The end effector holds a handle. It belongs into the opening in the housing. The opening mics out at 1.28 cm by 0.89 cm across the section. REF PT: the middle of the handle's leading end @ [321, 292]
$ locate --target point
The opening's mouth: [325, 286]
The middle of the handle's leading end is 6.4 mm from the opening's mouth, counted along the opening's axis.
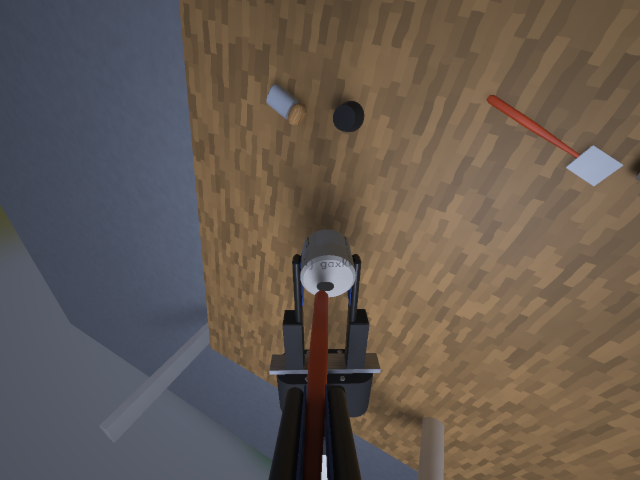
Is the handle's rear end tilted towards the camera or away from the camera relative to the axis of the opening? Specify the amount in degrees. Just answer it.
15.6 degrees towards

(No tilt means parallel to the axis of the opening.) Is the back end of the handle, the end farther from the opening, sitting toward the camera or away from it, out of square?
Toward the camera

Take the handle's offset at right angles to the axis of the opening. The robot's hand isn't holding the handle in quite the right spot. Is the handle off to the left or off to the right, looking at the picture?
It's off to the left.

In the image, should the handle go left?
No

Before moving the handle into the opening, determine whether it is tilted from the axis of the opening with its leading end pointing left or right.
right

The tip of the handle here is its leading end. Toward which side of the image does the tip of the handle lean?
Right
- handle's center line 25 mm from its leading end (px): [320, 313]
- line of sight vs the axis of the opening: 43.4 degrees
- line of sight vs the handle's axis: 29.3 degrees
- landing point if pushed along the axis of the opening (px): [321, 286]
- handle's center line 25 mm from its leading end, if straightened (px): [322, 321]
